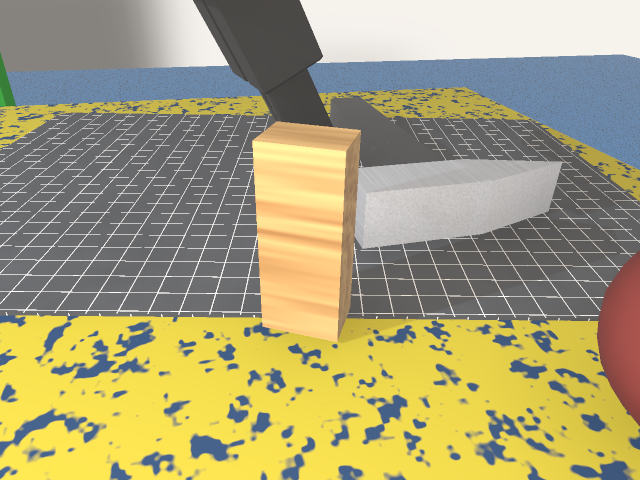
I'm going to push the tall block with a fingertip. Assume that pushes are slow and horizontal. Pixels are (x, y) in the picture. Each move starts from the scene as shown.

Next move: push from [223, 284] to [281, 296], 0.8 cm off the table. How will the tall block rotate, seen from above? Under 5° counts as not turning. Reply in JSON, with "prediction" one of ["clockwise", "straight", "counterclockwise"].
{"prediction": "straight"}

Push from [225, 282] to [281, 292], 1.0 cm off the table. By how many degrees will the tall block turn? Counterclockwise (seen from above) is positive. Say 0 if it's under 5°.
0

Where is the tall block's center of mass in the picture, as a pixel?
[308, 235]

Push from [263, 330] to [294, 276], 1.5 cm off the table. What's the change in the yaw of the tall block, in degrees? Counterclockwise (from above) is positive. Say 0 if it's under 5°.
-56

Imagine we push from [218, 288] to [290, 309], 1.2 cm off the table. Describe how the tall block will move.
It slides, and turns counterclockwise by about 45° (seen from above).

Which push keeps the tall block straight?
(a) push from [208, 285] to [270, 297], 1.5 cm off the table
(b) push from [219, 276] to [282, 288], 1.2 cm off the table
(b)

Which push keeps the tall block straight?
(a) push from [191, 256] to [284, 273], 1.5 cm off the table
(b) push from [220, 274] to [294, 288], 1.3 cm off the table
(b)
